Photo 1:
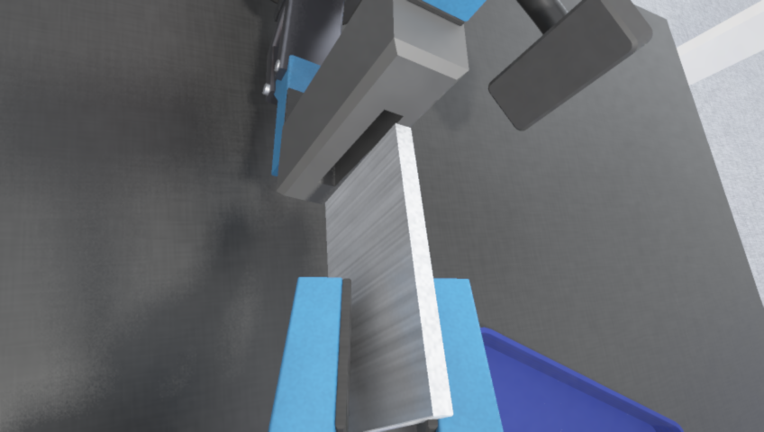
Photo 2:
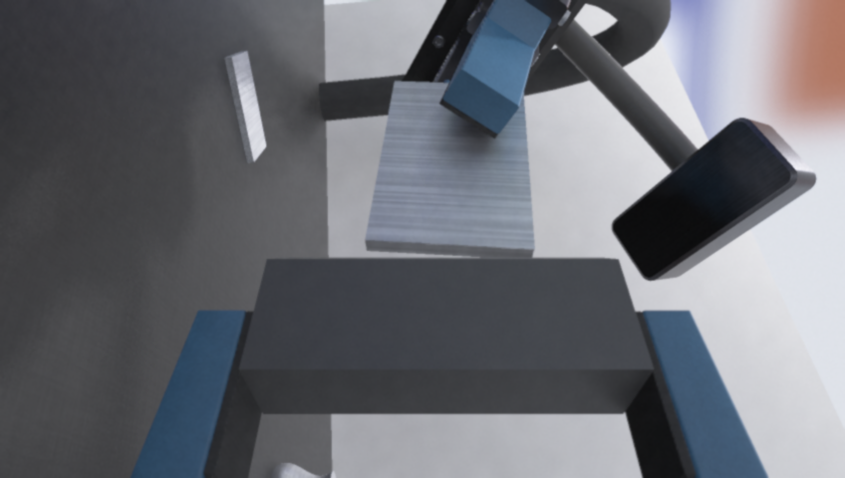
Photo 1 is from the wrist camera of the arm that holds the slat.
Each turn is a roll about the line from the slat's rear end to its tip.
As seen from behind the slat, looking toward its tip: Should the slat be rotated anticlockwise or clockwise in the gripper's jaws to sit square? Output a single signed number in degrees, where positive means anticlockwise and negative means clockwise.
28

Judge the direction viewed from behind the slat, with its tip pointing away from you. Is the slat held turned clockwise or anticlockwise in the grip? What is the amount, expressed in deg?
clockwise, 28°

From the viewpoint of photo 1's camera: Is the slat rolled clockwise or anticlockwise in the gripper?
clockwise
